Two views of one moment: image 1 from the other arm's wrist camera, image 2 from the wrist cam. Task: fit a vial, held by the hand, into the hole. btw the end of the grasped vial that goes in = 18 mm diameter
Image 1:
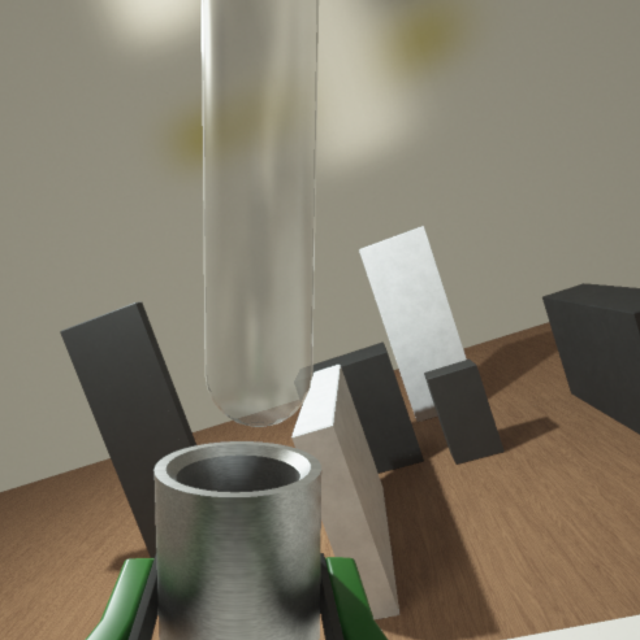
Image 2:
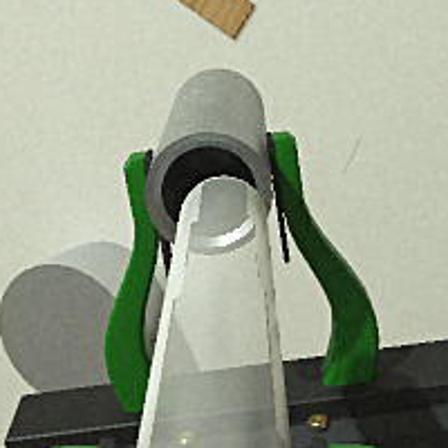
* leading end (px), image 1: (258, 424)
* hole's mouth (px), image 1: (238, 465)
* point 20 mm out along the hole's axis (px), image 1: (237, 350)
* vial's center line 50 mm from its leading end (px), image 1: (259, 115)
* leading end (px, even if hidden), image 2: (224, 206)
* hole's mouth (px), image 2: (208, 194)
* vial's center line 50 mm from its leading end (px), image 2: (220, 304)
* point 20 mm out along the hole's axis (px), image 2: (205, 224)
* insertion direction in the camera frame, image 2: [0.01, -0.22, 0.98]
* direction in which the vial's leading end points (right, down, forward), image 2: [0.01, -0.22, 0.98]
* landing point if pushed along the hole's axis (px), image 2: (224, 196)
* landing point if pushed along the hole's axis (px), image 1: (258, 466)

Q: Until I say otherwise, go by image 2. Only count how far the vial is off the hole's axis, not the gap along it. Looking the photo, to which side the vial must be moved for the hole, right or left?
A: Left

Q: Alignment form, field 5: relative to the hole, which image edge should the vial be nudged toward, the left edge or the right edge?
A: Left edge
